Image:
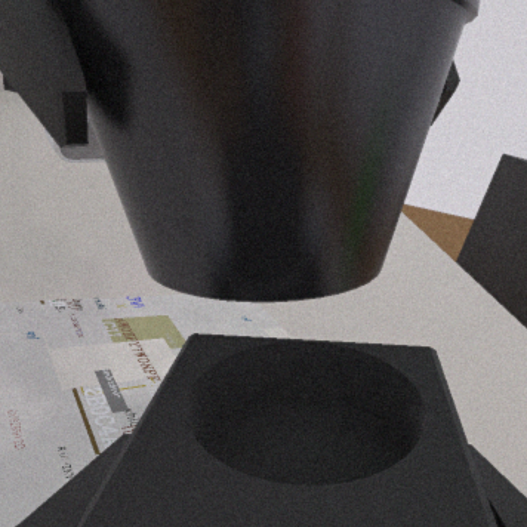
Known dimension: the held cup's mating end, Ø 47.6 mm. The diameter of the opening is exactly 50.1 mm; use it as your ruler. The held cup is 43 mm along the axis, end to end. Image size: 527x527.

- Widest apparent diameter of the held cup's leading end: 235 px
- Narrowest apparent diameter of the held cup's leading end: 70 px
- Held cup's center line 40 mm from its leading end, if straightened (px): [262, 27]
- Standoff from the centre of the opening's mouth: 27 mm
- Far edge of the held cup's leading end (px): [269, 232]

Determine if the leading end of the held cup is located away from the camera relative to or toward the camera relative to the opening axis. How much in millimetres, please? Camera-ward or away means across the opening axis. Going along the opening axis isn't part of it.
Away, 12 mm

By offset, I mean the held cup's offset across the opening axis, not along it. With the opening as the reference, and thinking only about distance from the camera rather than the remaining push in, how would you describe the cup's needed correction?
Closer to the camera
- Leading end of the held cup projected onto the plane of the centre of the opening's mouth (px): [266, 368]

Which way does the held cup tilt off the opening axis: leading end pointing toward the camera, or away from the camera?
Toward

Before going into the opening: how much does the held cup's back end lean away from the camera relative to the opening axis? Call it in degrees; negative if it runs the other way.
2
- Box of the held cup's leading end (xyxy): [146, 232, 381, 302]
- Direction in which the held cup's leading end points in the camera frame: [-0.01, 0.89, 0.46]

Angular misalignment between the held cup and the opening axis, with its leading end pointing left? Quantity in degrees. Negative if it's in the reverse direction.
0

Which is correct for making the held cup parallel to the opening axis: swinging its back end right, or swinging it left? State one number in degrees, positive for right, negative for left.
0
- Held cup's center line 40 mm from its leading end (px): [262, 28]
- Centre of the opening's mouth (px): [305, 398]
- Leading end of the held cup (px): [265, 259]
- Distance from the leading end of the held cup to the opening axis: 15 mm
